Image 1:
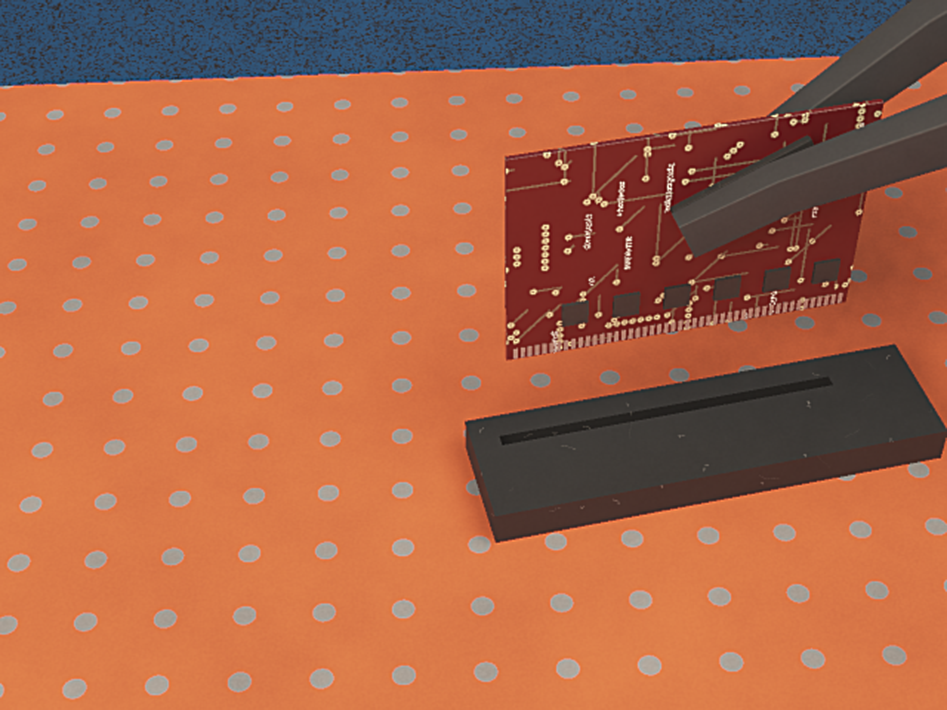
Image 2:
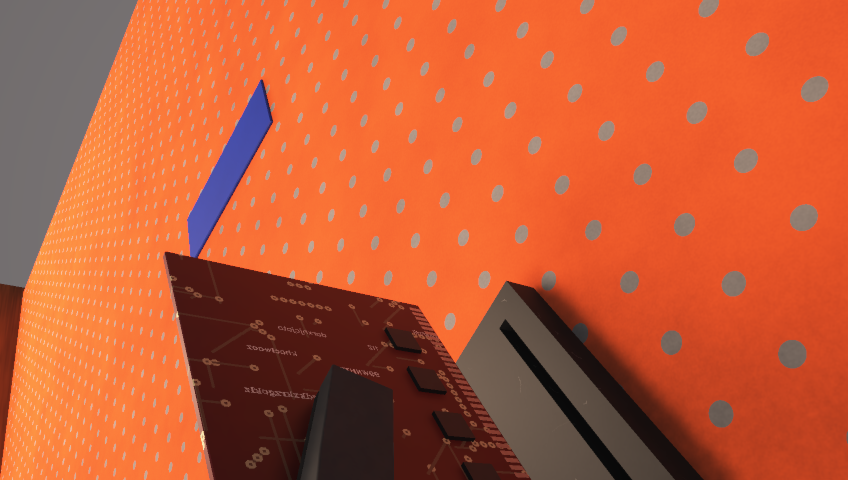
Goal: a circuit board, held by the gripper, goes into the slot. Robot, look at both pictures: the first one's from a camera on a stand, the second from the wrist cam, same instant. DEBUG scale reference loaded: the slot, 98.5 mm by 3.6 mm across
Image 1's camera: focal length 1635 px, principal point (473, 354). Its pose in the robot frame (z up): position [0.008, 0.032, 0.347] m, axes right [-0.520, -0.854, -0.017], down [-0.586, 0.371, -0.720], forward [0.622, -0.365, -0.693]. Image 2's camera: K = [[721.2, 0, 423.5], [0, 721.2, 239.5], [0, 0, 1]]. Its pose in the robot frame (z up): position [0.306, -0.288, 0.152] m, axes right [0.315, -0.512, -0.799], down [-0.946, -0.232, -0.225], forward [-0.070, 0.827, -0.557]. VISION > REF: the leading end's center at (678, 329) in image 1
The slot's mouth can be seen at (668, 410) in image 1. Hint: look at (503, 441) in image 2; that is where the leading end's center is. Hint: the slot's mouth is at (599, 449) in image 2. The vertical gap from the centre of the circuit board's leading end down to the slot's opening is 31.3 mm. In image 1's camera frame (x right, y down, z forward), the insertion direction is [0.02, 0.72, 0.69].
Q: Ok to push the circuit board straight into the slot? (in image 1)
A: Yes. It's lined up and straight, so push it straight in.
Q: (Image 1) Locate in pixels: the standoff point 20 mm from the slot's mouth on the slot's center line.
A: (673, 359)
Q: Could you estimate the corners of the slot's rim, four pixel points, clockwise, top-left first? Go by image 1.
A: (501, 435), (826, 376), (831, 385), (504, 444)
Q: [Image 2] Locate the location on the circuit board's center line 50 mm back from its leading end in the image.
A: (292, 422)
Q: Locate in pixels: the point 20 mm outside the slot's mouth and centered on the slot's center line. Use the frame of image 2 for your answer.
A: (539, 443)
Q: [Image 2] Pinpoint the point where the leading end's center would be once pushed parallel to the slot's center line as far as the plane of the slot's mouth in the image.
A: (601, 450)
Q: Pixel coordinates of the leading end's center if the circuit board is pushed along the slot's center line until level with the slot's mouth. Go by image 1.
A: (670, 409)
